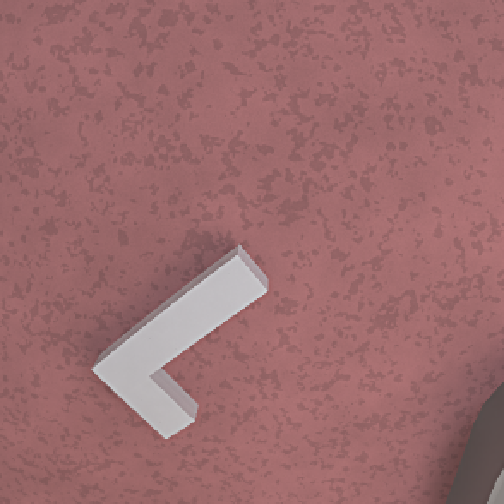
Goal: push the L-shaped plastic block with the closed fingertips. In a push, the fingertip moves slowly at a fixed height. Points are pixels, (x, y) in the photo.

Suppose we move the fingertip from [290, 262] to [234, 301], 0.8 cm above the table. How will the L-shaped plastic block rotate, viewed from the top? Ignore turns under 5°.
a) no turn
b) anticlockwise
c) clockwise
a
